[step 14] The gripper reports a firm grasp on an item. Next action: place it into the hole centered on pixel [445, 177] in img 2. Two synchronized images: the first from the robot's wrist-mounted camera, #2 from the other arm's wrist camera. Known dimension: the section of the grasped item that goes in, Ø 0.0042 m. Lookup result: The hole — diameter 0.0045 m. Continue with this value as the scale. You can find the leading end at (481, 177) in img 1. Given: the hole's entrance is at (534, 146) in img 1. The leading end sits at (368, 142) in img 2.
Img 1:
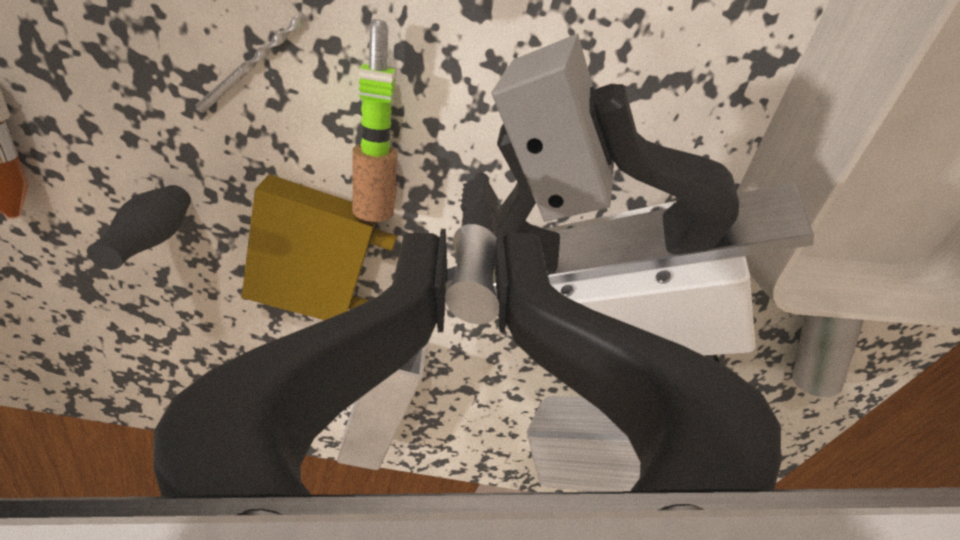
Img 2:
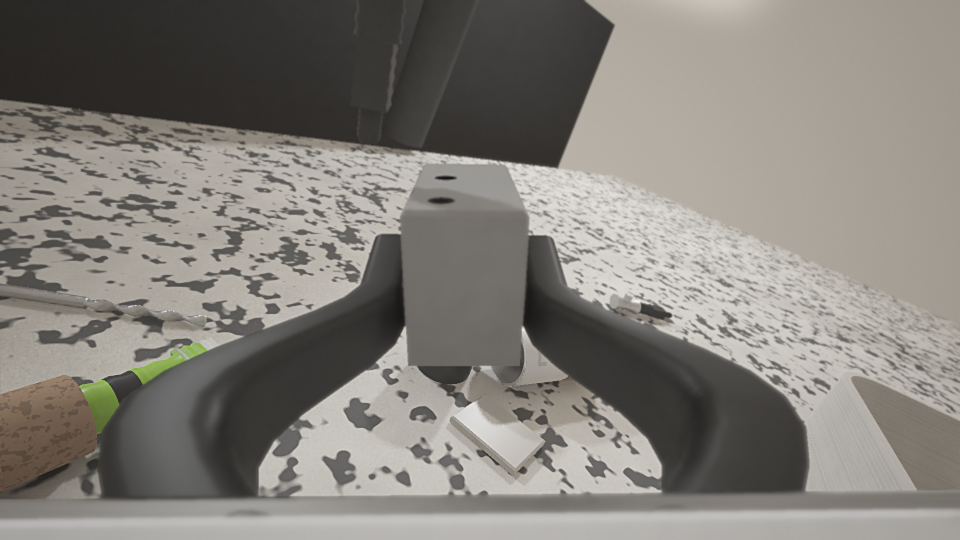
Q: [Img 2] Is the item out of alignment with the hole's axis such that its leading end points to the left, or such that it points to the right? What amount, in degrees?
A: 10° left
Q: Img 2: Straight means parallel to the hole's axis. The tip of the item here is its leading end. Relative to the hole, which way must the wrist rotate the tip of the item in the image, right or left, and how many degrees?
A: Right, 10 degrees
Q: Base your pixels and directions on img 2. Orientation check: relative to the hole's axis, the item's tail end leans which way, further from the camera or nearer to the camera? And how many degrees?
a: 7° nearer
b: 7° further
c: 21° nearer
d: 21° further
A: a
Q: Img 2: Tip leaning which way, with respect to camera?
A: Away from the camera.
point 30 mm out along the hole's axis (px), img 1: (511, 208)
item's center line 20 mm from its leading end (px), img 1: (478, 221)
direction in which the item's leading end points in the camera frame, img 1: [0.04, -0.67, 0.74]
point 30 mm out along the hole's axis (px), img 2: (443, 3)
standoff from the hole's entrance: 6.7 mm
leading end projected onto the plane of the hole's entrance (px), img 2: (370, 178)
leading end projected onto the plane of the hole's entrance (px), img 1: (487, 165)
